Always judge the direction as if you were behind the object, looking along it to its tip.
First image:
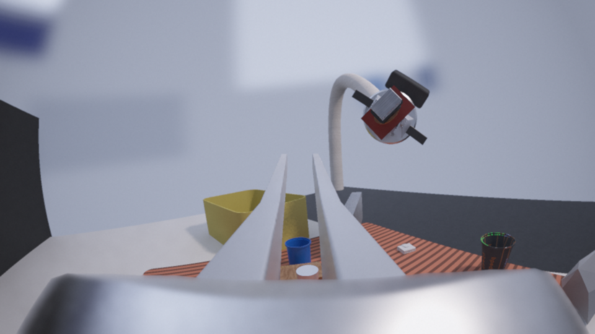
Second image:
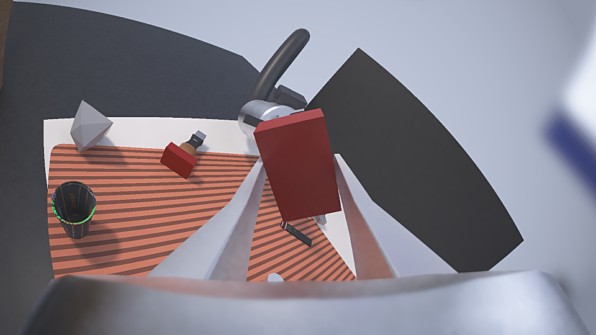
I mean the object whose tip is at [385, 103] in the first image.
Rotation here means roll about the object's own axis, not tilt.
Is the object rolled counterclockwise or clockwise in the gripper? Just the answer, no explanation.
Counterclockwise
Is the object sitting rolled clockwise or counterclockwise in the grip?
Counterclockwise
